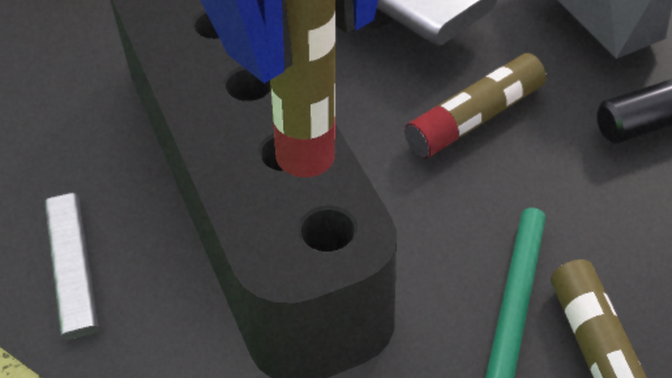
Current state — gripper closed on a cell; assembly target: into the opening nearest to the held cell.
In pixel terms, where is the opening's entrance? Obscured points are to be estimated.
[327, 228]

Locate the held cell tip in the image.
[305, 155]

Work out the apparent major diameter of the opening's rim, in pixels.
53

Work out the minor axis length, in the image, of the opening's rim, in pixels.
41

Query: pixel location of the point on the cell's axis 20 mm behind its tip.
[302, 75]

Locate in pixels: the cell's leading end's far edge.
[304, 134]

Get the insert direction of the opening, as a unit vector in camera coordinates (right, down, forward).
[-0.02, 0.64, 0.77]

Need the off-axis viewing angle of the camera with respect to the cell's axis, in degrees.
40.3

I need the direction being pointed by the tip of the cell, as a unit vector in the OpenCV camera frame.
[-0.06, 0.60, 0.79]

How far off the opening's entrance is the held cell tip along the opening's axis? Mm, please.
29.4 mm

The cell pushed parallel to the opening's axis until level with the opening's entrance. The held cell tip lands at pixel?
[314, 254]

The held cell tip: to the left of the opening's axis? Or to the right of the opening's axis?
left

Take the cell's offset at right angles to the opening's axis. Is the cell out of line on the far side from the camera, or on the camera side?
On the camera side, 6.5 mm.

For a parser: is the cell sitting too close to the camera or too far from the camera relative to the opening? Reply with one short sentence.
It is too close to the camera.

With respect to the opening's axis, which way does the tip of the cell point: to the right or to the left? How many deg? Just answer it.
2.0° left

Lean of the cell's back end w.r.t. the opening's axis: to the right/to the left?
right

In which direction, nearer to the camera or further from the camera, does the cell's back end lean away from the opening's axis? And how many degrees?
2.6° nearer
